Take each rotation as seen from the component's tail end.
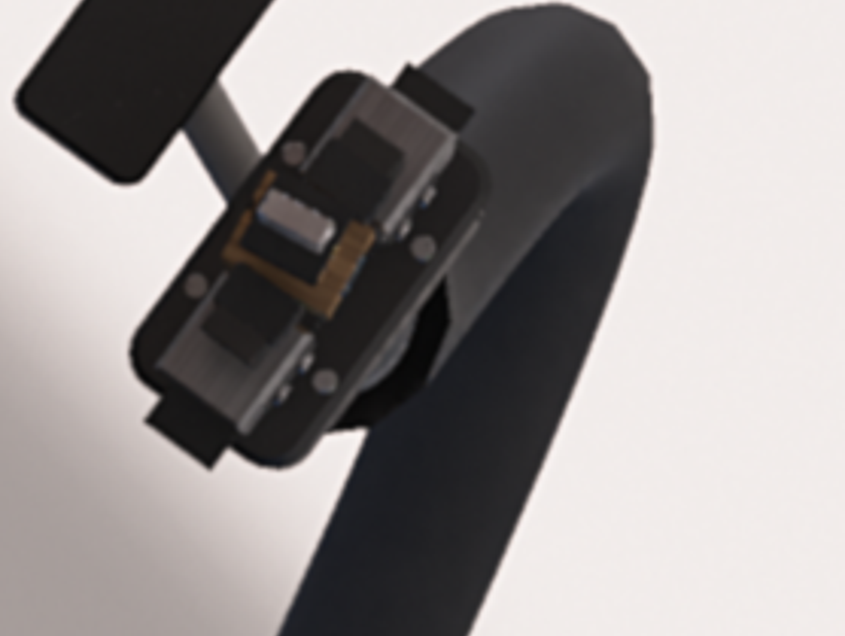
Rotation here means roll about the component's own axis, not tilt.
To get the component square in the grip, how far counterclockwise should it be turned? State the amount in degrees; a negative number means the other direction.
+7

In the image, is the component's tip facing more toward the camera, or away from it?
toward
